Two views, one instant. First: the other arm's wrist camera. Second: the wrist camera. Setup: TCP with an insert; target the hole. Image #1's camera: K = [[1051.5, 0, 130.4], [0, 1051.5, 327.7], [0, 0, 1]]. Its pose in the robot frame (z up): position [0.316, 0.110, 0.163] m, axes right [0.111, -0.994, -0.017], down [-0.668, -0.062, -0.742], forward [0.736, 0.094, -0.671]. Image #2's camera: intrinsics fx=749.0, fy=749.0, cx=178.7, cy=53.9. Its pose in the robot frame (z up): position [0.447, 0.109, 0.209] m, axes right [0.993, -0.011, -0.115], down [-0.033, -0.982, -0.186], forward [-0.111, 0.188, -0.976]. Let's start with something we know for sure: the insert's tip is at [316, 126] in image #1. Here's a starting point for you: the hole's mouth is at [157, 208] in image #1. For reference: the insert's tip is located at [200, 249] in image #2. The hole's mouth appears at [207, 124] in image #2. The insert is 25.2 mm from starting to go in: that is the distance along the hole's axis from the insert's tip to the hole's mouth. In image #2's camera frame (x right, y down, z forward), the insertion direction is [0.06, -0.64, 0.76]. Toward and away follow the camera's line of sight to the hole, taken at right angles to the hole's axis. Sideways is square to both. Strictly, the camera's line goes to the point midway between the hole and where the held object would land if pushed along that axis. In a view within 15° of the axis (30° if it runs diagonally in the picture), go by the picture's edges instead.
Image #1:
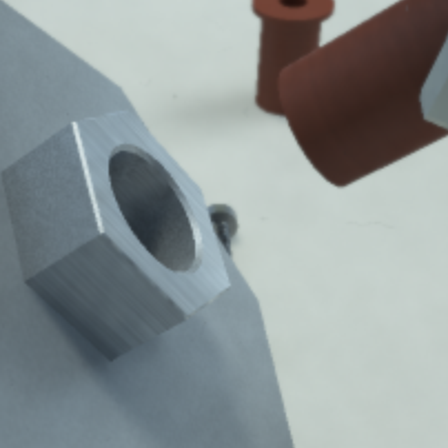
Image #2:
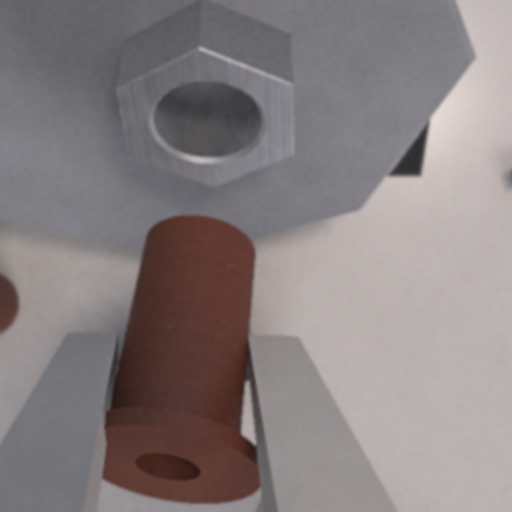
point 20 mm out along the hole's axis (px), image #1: [274, 136]
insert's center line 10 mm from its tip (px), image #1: [384, 89]
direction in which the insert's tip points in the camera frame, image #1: [-0.75, 0.36, 0.55]
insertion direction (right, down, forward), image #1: [-0.76, 0.42, 0.50]
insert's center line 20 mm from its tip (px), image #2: [181, 374]
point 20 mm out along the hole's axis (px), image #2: [202, 214]
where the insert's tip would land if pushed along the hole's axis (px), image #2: [206, 131]
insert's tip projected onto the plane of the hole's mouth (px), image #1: [165, 218]
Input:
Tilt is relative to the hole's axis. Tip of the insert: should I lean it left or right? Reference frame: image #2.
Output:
Left.
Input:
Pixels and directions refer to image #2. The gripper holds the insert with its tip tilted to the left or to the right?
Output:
The tip is tilted to the right.
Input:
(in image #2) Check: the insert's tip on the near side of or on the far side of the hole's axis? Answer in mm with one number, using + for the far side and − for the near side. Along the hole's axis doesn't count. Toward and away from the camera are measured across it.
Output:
+1.9
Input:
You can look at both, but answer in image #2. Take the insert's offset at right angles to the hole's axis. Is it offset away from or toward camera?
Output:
Away
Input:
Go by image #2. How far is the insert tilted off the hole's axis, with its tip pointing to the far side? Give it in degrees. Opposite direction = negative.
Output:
-1
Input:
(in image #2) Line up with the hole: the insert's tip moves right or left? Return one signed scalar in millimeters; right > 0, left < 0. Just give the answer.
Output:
+0.1
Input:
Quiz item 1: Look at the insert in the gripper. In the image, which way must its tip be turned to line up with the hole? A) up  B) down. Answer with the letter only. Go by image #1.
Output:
B
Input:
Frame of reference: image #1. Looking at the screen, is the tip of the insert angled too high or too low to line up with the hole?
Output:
Too high
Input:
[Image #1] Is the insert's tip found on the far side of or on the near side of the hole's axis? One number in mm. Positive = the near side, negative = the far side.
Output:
-0.6
